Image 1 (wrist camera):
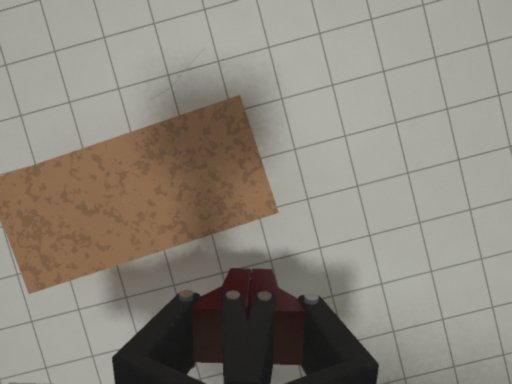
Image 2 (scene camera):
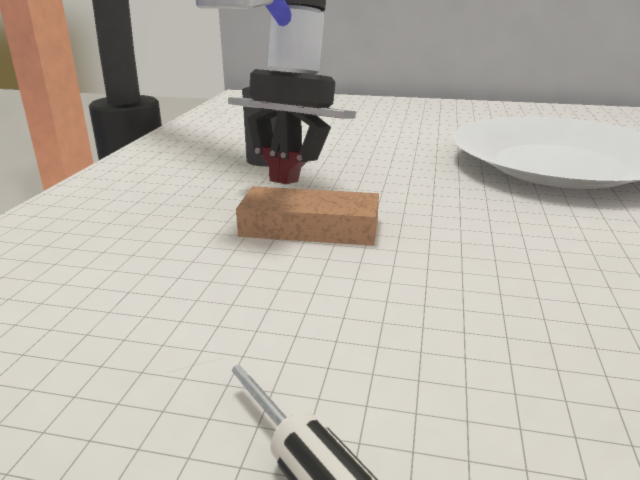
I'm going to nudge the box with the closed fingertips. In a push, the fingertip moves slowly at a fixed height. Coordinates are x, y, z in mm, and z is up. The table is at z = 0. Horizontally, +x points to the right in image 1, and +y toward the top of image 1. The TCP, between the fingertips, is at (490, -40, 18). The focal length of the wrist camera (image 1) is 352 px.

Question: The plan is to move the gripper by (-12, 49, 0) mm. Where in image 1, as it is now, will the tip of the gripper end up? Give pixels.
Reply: (219, 167)

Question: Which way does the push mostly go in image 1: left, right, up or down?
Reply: up

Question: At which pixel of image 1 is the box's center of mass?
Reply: (142, 194)

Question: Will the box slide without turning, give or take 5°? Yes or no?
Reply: No

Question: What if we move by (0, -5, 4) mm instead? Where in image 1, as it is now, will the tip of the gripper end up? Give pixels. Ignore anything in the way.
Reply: (250, 308)

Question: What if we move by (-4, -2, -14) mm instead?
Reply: (241, 285)

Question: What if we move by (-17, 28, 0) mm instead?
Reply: (207, 221)
